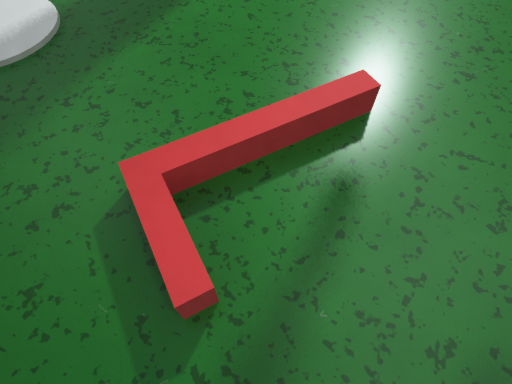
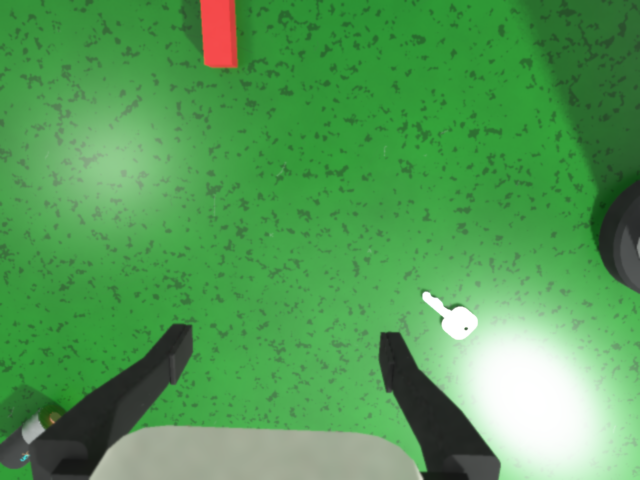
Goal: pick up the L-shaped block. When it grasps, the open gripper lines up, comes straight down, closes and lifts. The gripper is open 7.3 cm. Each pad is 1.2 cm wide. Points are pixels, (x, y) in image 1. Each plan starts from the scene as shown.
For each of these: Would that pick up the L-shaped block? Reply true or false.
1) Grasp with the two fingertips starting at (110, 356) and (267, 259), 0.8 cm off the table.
true
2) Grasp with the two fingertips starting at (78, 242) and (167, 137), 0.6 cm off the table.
false
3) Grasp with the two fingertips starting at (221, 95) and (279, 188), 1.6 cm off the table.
true
